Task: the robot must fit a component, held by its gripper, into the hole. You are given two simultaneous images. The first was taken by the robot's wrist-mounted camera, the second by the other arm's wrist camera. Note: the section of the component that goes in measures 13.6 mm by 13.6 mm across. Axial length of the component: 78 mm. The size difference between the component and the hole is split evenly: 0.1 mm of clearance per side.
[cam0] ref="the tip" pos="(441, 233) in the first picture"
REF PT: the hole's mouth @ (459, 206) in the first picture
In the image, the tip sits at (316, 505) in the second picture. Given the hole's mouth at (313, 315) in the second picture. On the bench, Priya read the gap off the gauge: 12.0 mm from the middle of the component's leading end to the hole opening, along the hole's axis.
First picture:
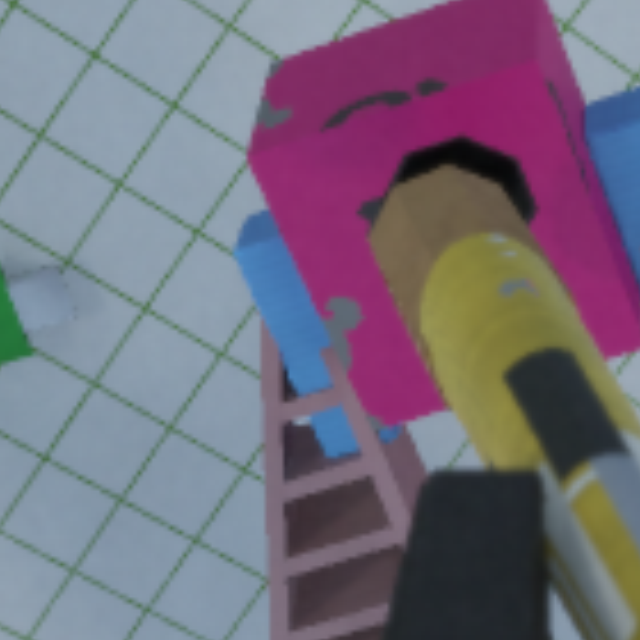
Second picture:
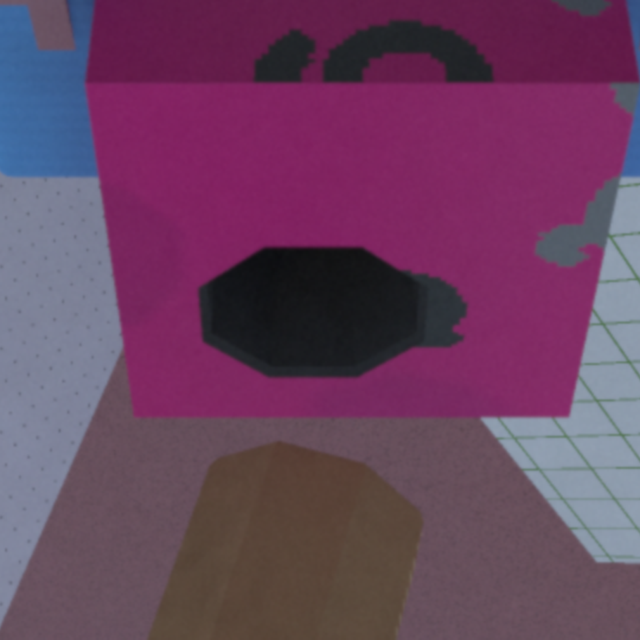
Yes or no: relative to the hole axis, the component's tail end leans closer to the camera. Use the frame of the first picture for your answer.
yes
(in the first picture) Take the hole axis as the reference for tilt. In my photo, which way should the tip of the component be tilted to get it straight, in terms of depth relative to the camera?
Toward the camera
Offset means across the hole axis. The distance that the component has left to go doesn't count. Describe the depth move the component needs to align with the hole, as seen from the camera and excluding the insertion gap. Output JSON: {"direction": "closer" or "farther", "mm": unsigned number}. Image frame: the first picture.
{"direction": "farther", "mm": 3.1}
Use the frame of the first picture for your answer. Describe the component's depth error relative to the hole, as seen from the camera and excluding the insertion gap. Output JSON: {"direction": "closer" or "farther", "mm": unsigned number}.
{"direction": "closer", "mm": 3.1}
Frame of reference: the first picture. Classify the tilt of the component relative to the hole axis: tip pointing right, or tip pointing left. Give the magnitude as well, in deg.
left, 14.4°
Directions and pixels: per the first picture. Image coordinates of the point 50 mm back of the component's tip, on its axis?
(586, 485)
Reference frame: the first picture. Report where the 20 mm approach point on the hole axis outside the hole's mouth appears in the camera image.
(453, 302)
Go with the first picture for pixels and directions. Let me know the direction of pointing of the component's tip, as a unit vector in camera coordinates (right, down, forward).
[-0.32, -0.50, 0.80]
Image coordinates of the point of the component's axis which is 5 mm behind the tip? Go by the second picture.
(295, 576)
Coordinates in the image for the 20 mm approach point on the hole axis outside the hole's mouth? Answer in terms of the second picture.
(313, 599)
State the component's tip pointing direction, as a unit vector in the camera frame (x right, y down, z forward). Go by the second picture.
[0.26, -0.71, 0.66]
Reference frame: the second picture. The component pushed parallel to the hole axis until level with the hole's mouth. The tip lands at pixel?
(316, 345)
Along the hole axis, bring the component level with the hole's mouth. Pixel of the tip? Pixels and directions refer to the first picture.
(445, 178)
